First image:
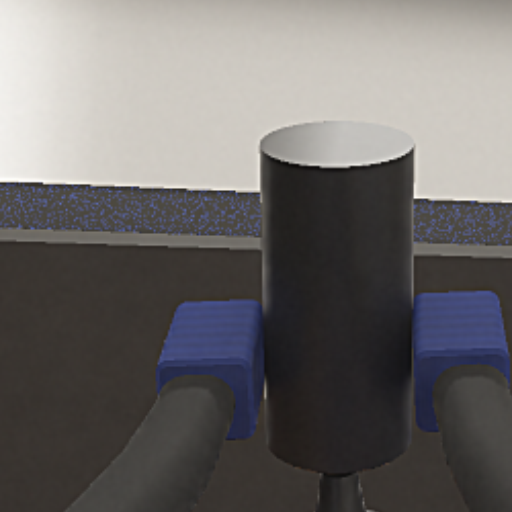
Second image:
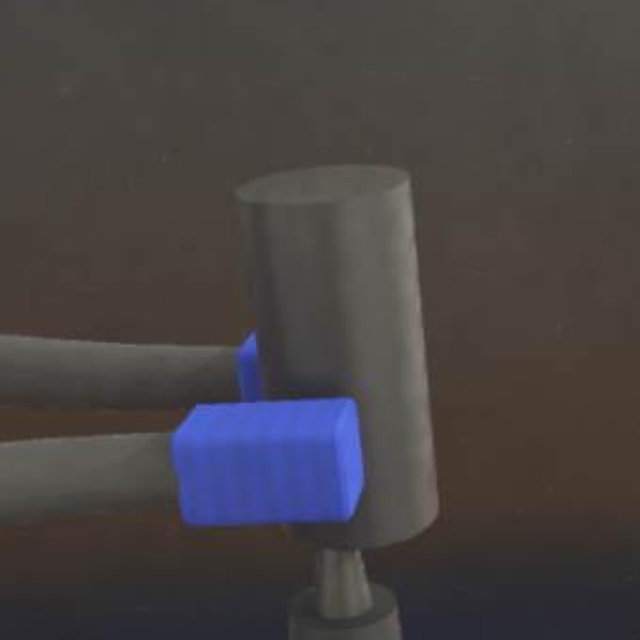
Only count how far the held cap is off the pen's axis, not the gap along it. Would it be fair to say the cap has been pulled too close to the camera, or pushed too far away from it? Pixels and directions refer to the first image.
pushed

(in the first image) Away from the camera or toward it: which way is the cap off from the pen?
away

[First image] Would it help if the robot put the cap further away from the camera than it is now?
No

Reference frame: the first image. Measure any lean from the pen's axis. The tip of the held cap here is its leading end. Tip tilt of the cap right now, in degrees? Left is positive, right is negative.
+2.1°

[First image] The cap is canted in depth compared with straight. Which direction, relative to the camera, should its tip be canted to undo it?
Toward the camera

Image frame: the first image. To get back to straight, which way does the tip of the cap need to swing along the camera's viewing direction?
Toward the camera

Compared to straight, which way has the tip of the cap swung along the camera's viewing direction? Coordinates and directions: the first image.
Away from the camera
